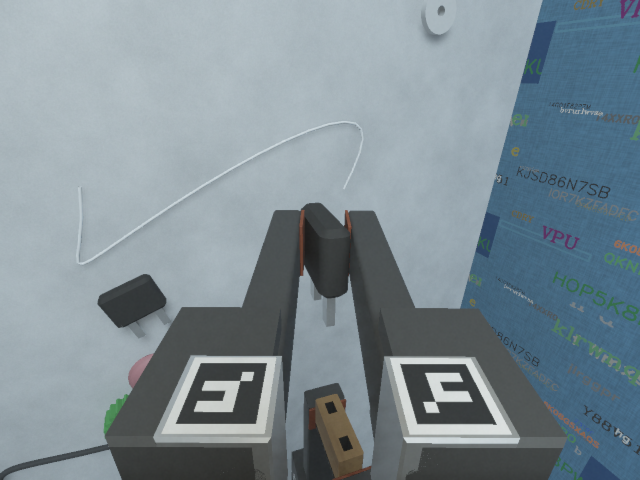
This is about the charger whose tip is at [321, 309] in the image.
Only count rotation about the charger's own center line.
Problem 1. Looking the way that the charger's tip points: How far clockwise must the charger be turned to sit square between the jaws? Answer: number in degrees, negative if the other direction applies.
16

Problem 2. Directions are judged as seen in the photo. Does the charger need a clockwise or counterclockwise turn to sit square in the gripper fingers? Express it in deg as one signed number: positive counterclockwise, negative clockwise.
-16

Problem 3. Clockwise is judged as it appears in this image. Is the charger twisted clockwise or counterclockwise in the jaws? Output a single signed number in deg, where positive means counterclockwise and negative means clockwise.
16
